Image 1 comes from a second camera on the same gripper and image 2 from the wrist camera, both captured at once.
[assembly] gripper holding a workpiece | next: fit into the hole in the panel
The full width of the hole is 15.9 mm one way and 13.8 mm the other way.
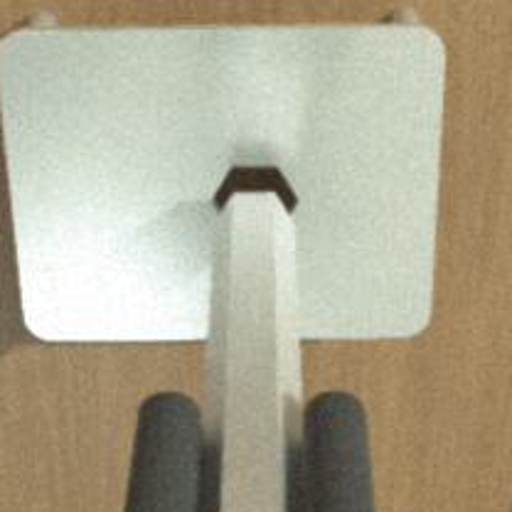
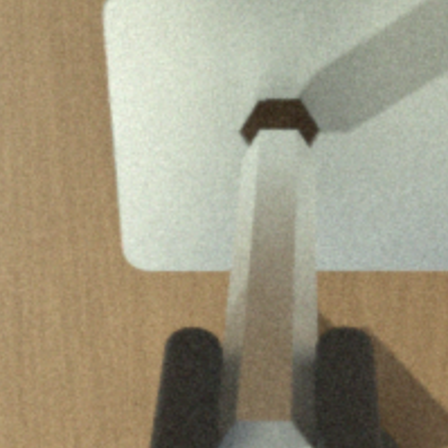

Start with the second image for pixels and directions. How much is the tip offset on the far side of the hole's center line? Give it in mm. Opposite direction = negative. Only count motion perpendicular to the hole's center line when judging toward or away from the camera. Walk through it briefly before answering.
The second image: tip at (279, 159), hole at (280, 131)
The first image: tip at (254, 224), hole at (254, 201)
Let g be the gap along the axis, d the offset away from the second image's camera, and s the offset to the right in the second image
s ≈ 0.0 mm
In the second image it looks 5.0 mm out along the axis: 0.43 g + 0.9 d = 5.0
In the first image it looks 3.9 mm out along the axis: 0.45 g - 0.9 d = 3.9
Solving: g = 10.1 mm, d = 0.7 mm
=> 0.7
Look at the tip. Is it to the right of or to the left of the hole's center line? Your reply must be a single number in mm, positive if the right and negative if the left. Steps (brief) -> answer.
Tip at (279, 159), hole at (280, 131)
Gap along the axis ≈ 10.2 mm
Pushed straight in, it lands at (280, 135)
Its miss has a component of 0.1 px to the right
Scale that way ≈ 5.2 px/mm
Offset = 0.1 / 5.2 = 0.0 mm
=> 0.0
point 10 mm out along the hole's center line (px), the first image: (254, 227)
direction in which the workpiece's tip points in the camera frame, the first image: [0.00, -0.51, 0.86]
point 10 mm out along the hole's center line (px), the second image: (279, 155)
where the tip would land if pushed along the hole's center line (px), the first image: (254, 197)
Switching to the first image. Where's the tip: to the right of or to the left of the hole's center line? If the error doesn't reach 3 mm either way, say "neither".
neither
